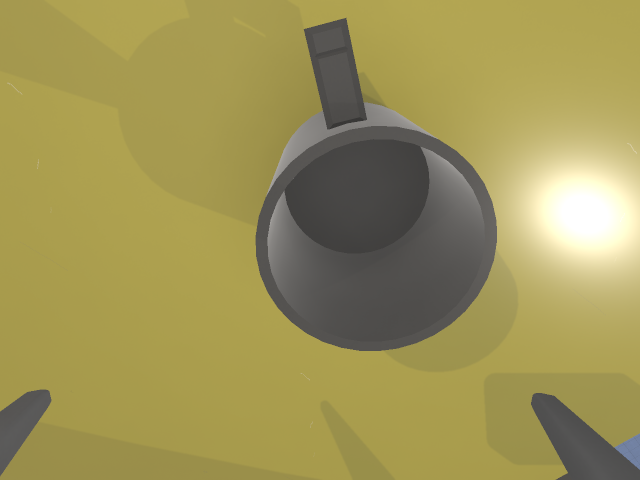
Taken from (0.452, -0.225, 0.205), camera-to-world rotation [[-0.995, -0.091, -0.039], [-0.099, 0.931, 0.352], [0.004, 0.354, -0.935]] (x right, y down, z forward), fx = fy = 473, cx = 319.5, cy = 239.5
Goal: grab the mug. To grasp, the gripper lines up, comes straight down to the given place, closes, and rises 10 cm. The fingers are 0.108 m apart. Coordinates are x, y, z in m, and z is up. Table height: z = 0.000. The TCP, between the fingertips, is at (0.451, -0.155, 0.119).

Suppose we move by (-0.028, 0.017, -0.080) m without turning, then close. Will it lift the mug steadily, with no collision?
No.
